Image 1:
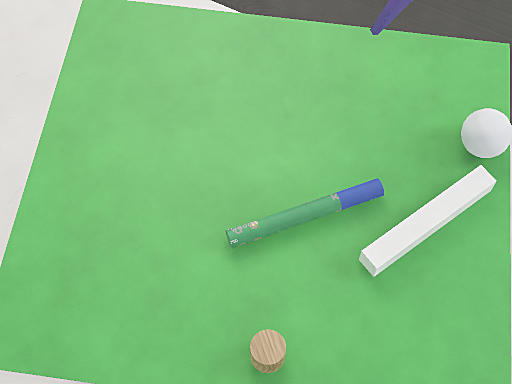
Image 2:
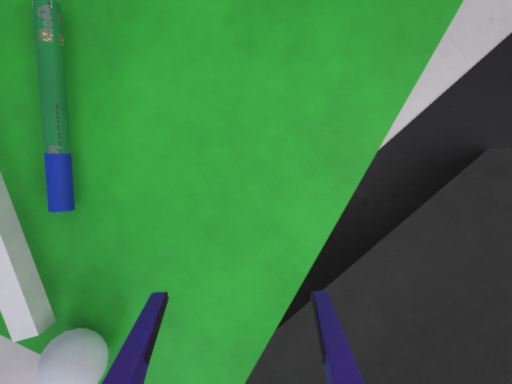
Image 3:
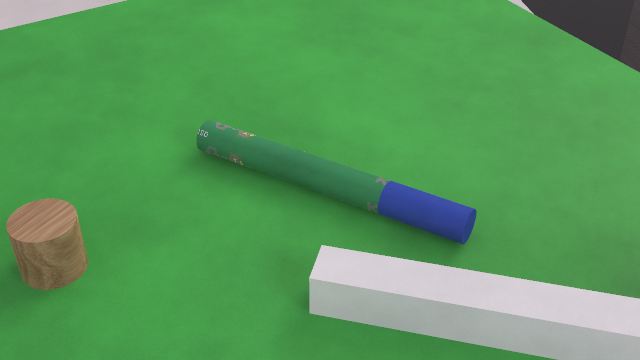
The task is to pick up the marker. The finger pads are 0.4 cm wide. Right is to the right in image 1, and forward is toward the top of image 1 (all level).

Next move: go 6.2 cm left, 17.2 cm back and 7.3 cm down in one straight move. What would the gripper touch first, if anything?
Nothing
